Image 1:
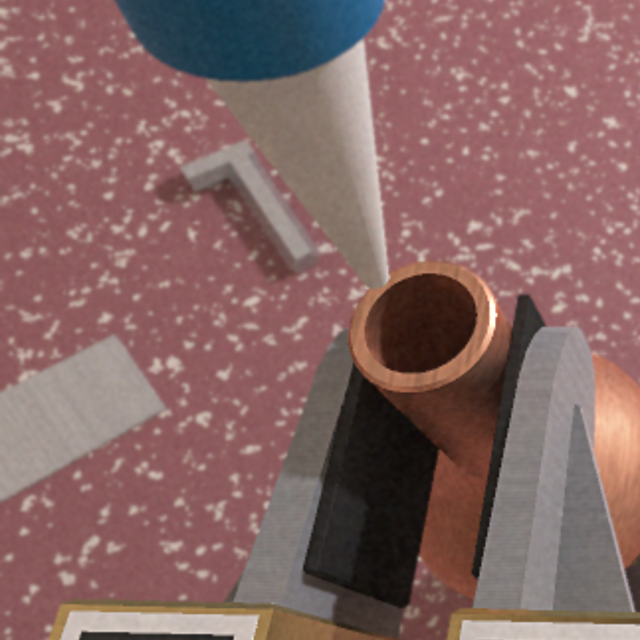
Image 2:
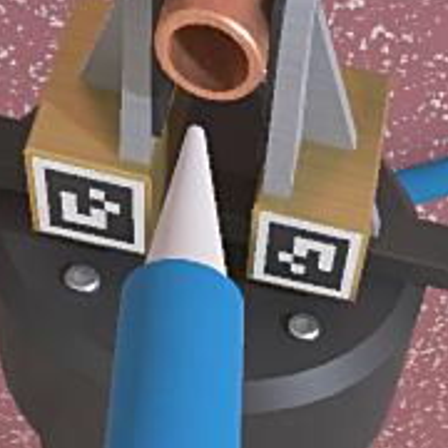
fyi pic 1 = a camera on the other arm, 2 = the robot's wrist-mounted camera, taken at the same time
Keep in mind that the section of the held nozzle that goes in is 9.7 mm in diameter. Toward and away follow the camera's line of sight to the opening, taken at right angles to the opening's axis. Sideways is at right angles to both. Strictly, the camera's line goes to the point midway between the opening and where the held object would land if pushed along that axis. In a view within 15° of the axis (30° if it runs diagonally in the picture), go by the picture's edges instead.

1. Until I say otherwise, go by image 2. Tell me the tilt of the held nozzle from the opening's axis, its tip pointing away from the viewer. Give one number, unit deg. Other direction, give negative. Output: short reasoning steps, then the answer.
If it were straight, the held nozzle would be seen about 44° from end-on
It's seen about 38° from end-on
Its tail end leans 44 - 38 = 6° toward the viewer, so its tip points away from the viewer
=> 6
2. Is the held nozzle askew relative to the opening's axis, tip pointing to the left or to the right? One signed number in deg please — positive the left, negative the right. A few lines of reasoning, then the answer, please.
Tip at [195, 132]
30 mm back along its center line: [183, 309]
If it were straight, that would be at [148, 322]
The difference has a component of 29.9 px to the right
At about 9.73 px/mm, that's 29.9 / 9.73 = 3.1 mm
Its tail end leans asin(3.1 / 30) = 6° that way, so its tip points to the left
=> 6
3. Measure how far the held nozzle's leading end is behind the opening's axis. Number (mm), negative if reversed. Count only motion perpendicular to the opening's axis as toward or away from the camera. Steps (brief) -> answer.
Image 2: tip at [195, 132], opening at [208, 58]
Image 1: tip at [376, 278], opening at [421, 322]
Let g be the gap along the axis, d the offset away from image 2's camera, and s the offset to the right in image 2
s ≈ 0.6 mm
In image 2 it looks 8.6 mm out along the axis: 0.66 g + 0.75 d = 8.6
In image 1 it looks 4.9 mm out along the axis: 0.52 g - 0.53 d - 0.67 s = 4.9
Solving: g = 11.5 mm, d = 1.3 mm
=> 1.3
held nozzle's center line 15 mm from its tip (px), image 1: [327, 159]
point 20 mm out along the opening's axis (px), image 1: [332, 209]
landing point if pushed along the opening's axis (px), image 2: [211, 68]
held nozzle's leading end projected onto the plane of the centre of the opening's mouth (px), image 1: [422, 336]
